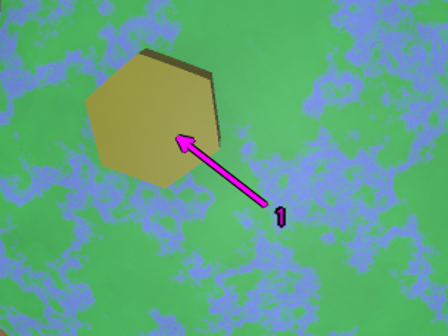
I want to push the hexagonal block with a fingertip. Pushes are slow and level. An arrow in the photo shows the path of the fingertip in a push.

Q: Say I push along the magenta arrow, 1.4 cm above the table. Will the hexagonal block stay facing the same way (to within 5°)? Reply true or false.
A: true
